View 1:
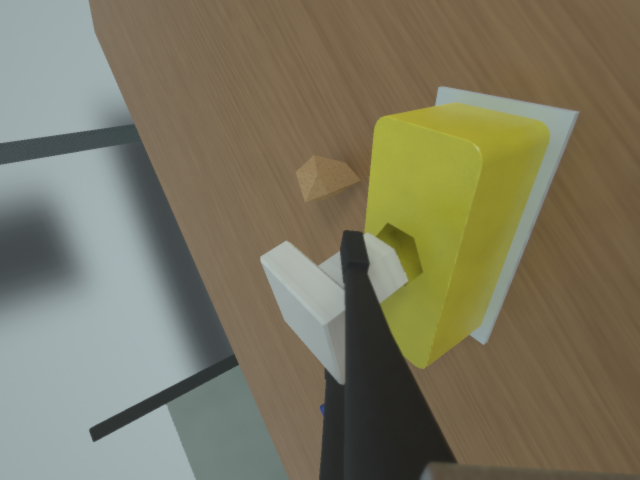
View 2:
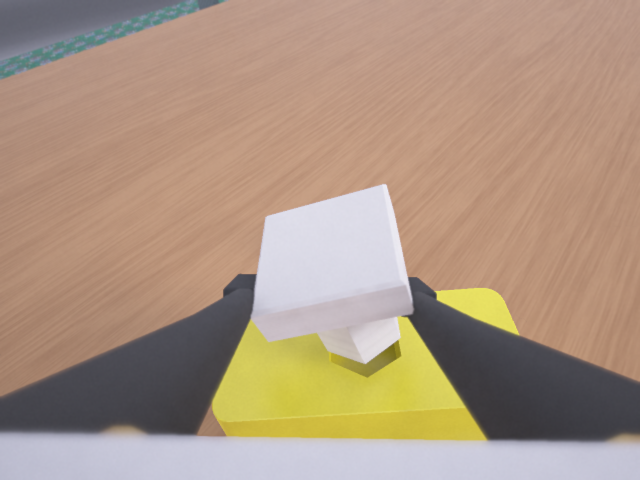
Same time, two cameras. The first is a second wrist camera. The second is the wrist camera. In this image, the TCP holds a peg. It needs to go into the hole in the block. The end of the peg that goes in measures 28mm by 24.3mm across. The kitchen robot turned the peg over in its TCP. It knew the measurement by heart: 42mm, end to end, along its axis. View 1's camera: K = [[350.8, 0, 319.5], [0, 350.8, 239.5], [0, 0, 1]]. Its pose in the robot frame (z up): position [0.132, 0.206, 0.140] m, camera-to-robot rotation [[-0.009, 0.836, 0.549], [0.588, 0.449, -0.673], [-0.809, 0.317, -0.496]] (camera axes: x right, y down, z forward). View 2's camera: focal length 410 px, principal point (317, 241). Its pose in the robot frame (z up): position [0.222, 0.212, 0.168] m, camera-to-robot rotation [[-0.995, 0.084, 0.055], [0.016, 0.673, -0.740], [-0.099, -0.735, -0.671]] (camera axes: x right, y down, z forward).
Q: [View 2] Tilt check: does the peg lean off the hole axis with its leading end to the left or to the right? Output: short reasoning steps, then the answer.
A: Leading end at (362, 328)
30 mm back along its center line: (336, 271)
If it were straight, that would be at (360, 267)
The difference has a component of 24.0 px to the left
At about 3.45 px/mm, that's 24.0 / 3.45 = 7.0 mm
Its back end leans asin(7.0 / 30) = 13° that way, so its leading end points to the right
Answer: Right
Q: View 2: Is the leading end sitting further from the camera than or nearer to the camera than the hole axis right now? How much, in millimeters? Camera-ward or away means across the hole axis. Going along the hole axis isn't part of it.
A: 0.0 mm
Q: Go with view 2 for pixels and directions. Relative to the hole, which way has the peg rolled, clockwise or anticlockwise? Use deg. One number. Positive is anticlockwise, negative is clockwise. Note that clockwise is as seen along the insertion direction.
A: -1
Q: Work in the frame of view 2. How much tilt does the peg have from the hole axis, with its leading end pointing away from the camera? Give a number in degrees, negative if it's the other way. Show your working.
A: Leading end at (362, 328)
30 mm back along its center line: (336, 271)
If it were straight, that would be at (360, 267)
The difference has a component of 1.6 px nearer to the camera
At about 2.5 px/mm, that's 1.6 / 2.5 = 0.6 mm
Its back end leans asin(0.6 / 30) = 1° that way, so its leading end points further from the camera
Answer: 1
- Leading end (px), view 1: (383, 260)
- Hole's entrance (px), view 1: (396, 254)
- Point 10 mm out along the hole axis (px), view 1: (378, 263)
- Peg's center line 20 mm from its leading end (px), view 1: (346, 288)
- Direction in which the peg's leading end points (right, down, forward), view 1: [0.78, -0.51, 0.36]
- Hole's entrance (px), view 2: (363, 340)
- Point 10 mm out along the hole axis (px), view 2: (362, 323)
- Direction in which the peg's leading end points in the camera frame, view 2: [0.33, 0.69, 0.64]
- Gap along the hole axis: 7.4 mm
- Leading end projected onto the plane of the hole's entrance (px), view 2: (363, 340)
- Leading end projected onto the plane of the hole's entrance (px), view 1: (396, 254)
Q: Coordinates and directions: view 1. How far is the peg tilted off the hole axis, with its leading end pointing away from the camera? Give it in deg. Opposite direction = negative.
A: -10
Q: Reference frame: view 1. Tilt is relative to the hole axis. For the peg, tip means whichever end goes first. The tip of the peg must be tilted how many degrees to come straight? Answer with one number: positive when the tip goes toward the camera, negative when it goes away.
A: -10°
